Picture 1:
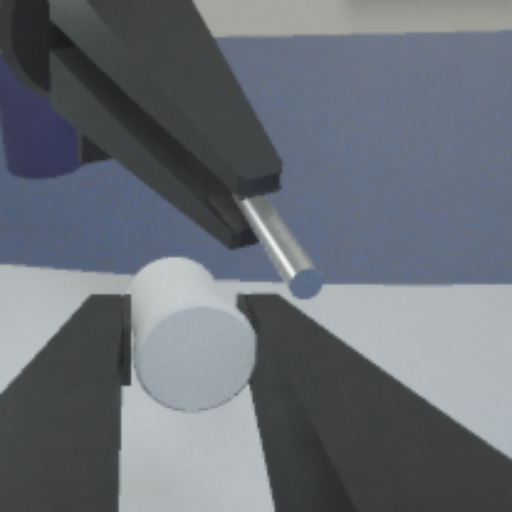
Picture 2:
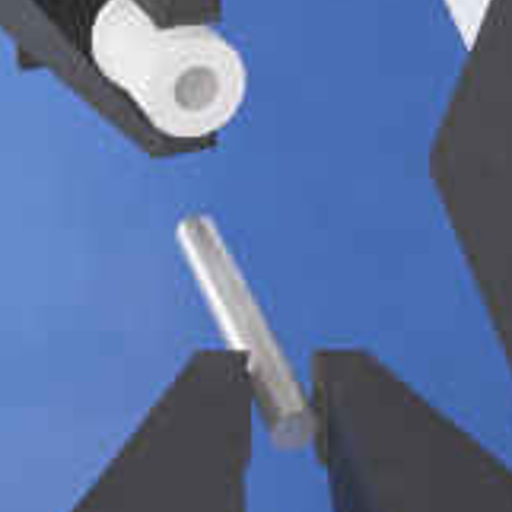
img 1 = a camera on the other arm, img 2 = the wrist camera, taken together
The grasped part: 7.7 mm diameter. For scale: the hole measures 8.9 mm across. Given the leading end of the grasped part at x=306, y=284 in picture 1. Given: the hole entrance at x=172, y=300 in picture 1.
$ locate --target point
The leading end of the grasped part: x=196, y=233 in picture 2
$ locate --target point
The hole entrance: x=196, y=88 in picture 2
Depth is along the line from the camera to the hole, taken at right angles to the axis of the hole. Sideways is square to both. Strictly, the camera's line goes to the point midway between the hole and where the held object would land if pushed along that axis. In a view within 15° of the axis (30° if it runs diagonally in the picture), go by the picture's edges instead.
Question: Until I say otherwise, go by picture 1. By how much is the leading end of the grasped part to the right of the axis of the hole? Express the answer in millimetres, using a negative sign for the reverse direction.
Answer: 26.1

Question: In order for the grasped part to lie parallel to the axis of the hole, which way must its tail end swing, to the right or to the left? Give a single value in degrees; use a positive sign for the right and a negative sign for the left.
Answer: -3

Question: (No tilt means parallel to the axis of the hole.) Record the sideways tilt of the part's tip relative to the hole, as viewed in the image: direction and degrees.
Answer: Left, 3°

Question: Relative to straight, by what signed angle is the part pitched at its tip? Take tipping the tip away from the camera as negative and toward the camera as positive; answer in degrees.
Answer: -5°

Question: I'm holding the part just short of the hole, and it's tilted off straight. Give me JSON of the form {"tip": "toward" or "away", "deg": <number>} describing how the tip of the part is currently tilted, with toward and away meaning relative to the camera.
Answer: {"tip": "away", "deg": 5}
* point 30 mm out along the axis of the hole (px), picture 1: x=153, y=256
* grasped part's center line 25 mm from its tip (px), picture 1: x=277, y=239
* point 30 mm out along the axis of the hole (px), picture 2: x=262, y=158
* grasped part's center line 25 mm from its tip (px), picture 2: x=231, y=303
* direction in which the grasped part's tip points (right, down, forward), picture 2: [-0.27, -0.30, 0.92]
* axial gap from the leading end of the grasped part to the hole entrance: 1.1 mm
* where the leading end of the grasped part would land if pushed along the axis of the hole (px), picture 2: x=194, y=230
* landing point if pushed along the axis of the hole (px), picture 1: x=307, y=286
